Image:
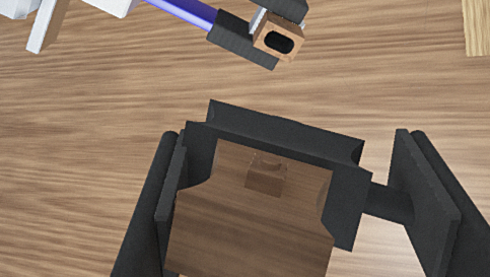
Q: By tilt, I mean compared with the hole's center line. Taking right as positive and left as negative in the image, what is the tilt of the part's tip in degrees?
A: 9°
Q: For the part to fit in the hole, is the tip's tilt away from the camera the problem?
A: Yes
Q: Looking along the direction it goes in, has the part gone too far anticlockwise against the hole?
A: Yes
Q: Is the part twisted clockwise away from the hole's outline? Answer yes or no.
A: No
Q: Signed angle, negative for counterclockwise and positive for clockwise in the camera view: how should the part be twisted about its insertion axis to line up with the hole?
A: 17°
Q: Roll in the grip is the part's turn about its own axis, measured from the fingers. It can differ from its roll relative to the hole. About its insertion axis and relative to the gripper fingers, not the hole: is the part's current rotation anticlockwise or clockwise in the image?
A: clockwise
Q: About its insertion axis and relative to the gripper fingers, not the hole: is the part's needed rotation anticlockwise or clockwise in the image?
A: anticlockwise
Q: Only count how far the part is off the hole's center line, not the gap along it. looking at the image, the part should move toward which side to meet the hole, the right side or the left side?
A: the right side
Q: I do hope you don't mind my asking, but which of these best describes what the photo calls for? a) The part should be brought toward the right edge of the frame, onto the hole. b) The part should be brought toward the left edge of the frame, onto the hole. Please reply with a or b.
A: a
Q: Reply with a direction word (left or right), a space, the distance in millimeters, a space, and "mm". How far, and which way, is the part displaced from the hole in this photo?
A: left 2.3 mm
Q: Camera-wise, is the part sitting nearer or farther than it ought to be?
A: nearer
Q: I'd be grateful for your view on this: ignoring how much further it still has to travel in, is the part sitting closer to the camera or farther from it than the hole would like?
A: closer
